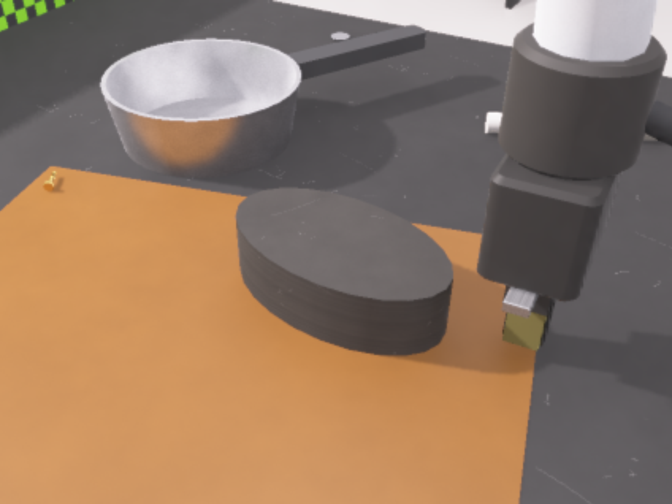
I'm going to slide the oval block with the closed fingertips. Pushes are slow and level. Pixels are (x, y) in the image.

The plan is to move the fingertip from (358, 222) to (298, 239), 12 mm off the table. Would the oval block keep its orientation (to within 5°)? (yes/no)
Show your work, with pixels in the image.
In the image, it goes mostly left.
The center of mass is at (338, 266). Projected to the push's height, it's at (338, 277).
The push's line passes above the center of mass.
Pushing left, above the center of mass, turns it counterclockwise.
Answer: no
